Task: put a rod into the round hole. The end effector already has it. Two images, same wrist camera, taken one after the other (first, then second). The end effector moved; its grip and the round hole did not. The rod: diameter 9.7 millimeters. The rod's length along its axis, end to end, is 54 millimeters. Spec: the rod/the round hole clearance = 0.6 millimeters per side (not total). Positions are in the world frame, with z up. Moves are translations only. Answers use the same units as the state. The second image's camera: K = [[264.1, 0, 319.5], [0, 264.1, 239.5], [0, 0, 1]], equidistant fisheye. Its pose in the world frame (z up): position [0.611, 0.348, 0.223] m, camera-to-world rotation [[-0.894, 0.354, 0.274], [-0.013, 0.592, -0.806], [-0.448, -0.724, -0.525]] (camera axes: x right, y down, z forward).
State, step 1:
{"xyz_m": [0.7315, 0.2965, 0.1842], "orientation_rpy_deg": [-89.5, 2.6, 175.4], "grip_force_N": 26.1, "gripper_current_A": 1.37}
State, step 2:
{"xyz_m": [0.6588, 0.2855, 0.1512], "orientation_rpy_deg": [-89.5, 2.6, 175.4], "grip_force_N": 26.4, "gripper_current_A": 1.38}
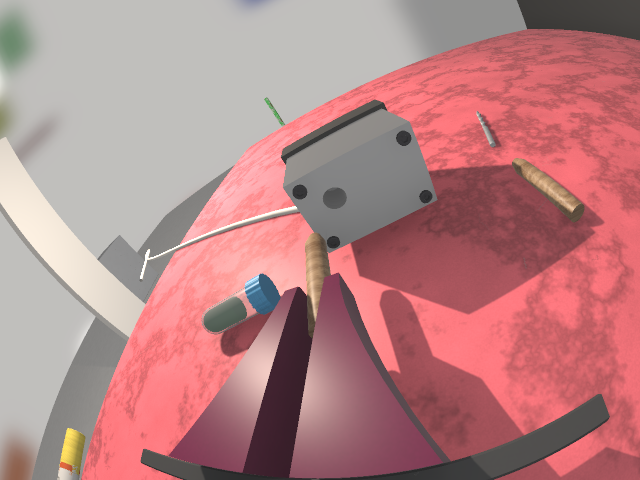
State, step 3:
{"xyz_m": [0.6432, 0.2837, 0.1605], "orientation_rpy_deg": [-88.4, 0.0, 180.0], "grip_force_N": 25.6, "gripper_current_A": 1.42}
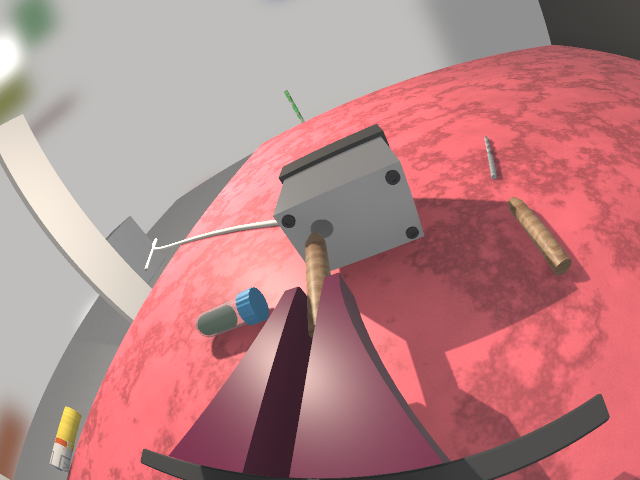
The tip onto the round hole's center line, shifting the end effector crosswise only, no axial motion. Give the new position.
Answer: [0.6388, 0.2837, 0.1621]
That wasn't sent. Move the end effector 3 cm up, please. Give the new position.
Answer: [0.6432, 0.2837, 0.1905]
